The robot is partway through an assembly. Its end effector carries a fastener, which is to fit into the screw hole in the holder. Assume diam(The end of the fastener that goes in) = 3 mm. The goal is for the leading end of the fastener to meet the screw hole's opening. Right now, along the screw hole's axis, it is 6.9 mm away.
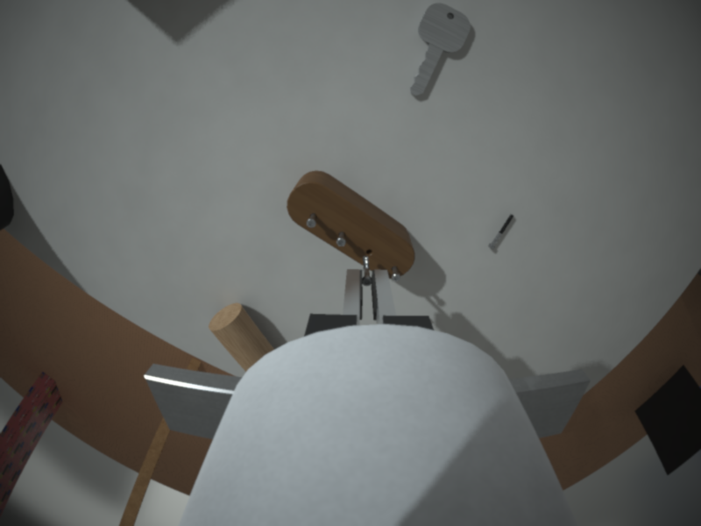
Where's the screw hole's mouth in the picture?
(369, 252)

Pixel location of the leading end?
(365, 258)

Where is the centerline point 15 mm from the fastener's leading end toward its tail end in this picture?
(366, 270)

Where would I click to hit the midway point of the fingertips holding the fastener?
(366, 278)

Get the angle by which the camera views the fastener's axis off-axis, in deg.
24

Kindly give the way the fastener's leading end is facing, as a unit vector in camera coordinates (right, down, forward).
[0.02, -0.41, 0.91]

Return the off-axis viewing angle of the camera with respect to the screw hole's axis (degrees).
28

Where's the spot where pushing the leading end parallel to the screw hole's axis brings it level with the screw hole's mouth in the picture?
(365, 252)

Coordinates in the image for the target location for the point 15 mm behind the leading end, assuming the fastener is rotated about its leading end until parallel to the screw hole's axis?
(366, 273)

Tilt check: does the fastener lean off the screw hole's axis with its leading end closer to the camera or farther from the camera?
Farther

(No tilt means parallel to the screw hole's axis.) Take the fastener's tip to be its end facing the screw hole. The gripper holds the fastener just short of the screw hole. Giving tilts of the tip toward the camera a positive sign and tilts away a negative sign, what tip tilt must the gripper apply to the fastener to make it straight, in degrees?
+5°

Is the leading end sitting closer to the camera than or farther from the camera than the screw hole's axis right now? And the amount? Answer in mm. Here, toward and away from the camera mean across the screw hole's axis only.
0.2 mm closer

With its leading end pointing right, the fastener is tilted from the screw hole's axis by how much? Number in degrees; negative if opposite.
-1
